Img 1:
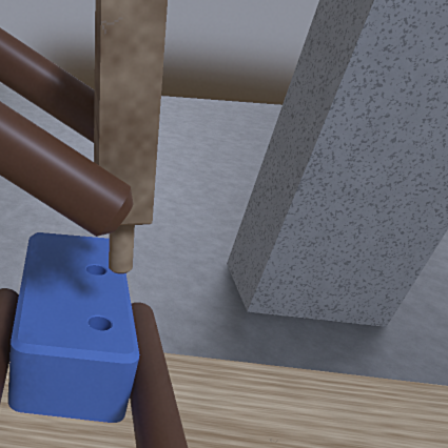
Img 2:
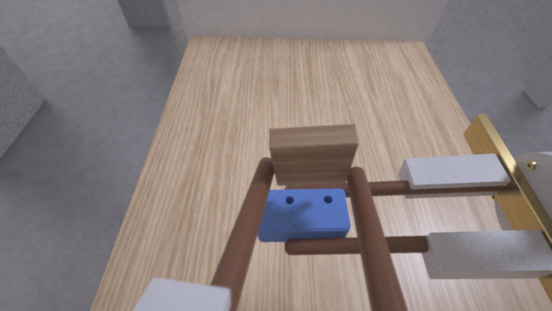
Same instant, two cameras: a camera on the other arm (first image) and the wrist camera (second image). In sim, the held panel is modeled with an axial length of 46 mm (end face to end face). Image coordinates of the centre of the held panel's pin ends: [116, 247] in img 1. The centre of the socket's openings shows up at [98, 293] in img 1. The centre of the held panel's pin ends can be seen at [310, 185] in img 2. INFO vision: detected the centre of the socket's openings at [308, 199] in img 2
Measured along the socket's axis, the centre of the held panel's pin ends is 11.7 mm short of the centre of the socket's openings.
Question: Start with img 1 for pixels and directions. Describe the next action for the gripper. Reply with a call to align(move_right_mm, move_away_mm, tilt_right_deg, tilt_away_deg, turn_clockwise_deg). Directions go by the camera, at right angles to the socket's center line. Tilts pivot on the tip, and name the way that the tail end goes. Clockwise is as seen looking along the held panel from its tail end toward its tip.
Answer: align(-2.2, -0.4, 7, -3, -1)

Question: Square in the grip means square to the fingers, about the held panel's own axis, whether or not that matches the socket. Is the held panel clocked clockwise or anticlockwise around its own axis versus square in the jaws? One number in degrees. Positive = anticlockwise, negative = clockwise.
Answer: +8
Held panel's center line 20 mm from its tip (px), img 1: [120, 148]
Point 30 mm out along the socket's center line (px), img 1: [120, 159]
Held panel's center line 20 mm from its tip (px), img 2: [310, 167]
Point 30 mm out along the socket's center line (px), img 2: [314, 169]
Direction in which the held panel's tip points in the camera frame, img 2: [0.09, 0.49, 0.87]
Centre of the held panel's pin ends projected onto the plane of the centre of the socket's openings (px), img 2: [308, 196]
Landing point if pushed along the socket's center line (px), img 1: [108, 294]

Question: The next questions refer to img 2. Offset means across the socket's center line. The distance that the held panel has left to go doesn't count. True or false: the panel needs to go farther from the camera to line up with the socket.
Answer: False

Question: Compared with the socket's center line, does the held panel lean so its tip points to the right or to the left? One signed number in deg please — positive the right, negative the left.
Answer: +2

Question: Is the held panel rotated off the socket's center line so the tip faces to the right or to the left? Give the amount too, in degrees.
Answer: 2° right
